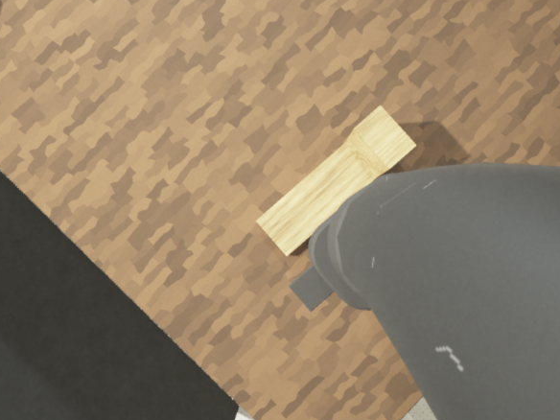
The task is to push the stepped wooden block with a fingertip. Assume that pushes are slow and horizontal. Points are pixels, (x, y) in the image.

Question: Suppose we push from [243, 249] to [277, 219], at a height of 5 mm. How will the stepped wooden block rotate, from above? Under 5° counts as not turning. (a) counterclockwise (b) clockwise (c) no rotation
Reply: c
